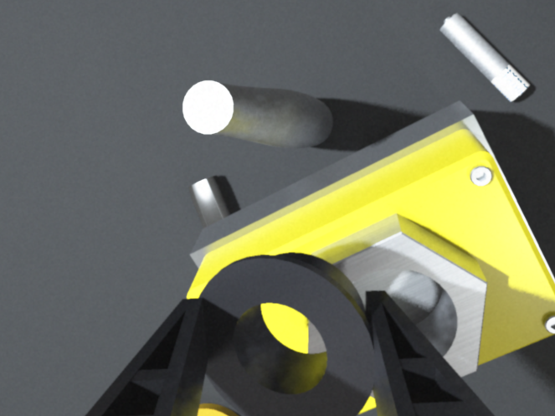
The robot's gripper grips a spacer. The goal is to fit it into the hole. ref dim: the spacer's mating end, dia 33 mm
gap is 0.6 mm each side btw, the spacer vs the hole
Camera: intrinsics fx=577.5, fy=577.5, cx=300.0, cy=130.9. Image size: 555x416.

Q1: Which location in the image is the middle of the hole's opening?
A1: [394, 324]
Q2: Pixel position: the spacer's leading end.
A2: [302, 312]
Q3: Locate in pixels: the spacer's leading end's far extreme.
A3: [305, 370]
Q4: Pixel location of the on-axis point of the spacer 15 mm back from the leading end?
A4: [281, 346]
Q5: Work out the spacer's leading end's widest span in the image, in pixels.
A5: 133 px
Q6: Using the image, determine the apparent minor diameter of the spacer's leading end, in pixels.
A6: 108 px
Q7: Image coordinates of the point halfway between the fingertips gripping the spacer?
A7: [285, 326]
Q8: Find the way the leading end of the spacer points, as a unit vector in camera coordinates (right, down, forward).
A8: [0.33, -0.22, 0.92]
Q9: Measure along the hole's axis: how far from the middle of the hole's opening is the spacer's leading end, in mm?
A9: 13 mm
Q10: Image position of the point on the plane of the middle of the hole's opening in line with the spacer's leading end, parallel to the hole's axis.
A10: [305, 286]
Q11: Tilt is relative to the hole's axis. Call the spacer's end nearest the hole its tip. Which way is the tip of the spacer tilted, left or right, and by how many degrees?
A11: Right, 16 degrees
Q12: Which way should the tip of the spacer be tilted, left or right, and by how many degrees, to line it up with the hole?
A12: Left, 16 degrees
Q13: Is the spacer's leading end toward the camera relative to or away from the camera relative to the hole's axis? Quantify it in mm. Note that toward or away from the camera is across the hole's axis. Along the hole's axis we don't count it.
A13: toward, 12 mm
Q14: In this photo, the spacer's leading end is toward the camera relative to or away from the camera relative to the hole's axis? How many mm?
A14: toward, 12 mm
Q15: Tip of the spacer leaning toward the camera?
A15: No
